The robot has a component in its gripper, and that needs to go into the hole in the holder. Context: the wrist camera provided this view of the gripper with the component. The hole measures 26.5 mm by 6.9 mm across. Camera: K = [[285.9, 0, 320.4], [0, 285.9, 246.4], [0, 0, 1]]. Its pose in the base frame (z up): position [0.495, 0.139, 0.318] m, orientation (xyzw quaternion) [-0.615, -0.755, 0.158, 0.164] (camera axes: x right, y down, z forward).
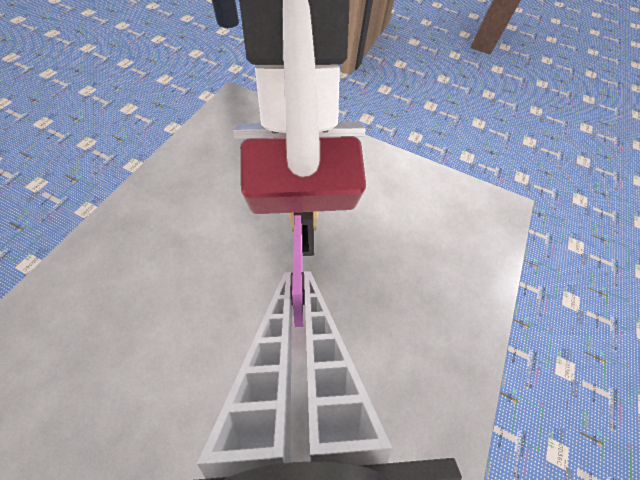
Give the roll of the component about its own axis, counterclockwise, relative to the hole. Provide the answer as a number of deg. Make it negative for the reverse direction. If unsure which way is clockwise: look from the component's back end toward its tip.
0
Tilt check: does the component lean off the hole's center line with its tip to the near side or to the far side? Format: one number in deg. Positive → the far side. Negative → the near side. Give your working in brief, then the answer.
If it were straight, the component would be seen about 27° from end-on
It's seen about 28° from end-on
Its back end leans 28 - 27 = 1° to the far side, so its tip points to the near side
Final answer: -1
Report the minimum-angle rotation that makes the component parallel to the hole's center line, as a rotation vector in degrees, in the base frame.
[0, 0, 0]
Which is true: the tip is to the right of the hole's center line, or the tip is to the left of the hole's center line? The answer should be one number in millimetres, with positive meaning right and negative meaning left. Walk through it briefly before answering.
Tip at (298, 228), hole at (304, 238)
Gap along the axis ≈ 1.1 mm
Pushed straight in, it lands at (298, 228)
Its miss has a component of 5.8 px left
Scale that way ≈ 1.18 px/mm
Offset = 5.8 / 1.18 = 4.9 mm
Final answer: -4.9
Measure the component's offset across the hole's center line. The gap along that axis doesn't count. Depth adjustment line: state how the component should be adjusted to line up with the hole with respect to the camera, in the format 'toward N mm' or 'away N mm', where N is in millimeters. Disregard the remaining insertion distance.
away 10.5 mm
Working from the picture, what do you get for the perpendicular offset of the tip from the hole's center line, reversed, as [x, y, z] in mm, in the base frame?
[4.4, 6.2, -8.8]
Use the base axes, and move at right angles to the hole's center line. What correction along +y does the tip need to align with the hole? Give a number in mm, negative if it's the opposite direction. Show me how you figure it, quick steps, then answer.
Move right ≈ 4.9 mm, along [-0.24, 0.97, 0.01]
Move to the far side ≈ 10.5 mm, along [0.53, 0.13, -0.84]
y: 4.9 × 0.97 + 10.5 × 0.13 = 6.1 mm
Final answer: 6.1
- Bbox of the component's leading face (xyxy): [294, 215, 302, 241]
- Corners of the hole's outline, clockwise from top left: (299, 225), (308, 224), (308, 251), (301, 252)
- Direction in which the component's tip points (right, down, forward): [-0.06, -0.52, 0.85]
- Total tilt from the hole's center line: 1°
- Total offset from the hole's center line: 11.6 mm
